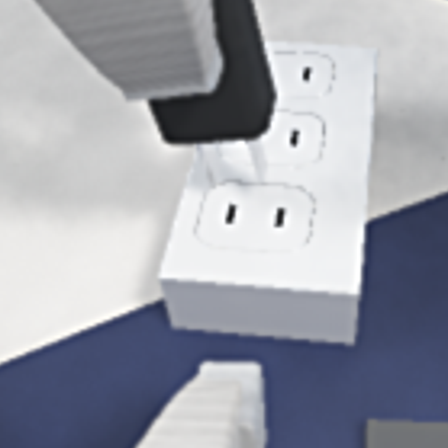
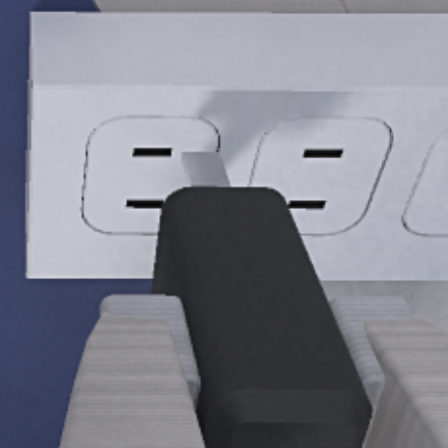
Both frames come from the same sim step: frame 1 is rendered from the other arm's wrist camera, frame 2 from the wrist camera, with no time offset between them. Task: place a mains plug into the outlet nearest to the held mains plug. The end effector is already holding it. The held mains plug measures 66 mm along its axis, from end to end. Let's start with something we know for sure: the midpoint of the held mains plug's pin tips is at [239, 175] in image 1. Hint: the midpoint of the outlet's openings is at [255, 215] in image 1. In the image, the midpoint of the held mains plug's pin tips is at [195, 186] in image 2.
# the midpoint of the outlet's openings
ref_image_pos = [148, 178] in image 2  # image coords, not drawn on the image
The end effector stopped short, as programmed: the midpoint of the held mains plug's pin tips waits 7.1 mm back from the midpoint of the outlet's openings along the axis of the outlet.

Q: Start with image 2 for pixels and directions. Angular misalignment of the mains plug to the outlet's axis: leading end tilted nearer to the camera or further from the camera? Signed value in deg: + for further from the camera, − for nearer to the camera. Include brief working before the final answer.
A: If it were straight, the mains plug would be seen about 44° from end-on
It's seen about 34° from end-on
Its tail end leans 44 - 34 = 10° nearer to the camera, so its leading end points further from the camera
Answer: 10
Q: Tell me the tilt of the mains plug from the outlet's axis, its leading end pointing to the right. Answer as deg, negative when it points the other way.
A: -2
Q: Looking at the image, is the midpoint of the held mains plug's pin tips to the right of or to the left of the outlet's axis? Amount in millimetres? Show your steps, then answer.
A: Leading end at [195, 186], outlet at [148, 178]
Gap along the axis ≈ 7.1 mm
Pushed straight in, it lands at [190, 159]
Its miss has a component of 44.5 px to the right
Scale that way ≈ 5.6 px/mm
Offset = 44.5 / 5.6 = 7.9 mm
Answer: Right, 7.9 mm
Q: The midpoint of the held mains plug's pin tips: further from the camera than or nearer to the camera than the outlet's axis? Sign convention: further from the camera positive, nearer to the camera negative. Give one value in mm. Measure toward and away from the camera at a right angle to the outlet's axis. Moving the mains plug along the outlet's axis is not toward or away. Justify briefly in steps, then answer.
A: Image 2: leading end at [195, 186], outlet at [148, 178]
Image 1: leading end at [239, 175], outlet at [255, 215]
Let g be the gap along the axis, d the offset away from image 2's camera, and s the offset to the right in image 2
s ≈ 8.0 mm
In image 2 it looks 2.5 mm out along the axis: 0.68 g + 0.73 d - 0.02 s = 2.5
In image 1 it looks -3.2 mm across the axis (right is positive): 1.0 d - 0.04 s = -3.2
Solving: g = 7.0 mm, d = -2.9 mm
Answer: -2.9
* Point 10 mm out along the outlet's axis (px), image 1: [253, 188]
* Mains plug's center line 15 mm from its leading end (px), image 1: [225, 132]
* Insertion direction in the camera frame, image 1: [-0.01, 0.56, 0.83]
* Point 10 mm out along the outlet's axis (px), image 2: [154, 216]
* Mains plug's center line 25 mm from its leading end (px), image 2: [220, 274]
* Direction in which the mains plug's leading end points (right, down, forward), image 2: [0.01, -0.58, 0.81]
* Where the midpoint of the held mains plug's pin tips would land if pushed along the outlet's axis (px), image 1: [241, 194]
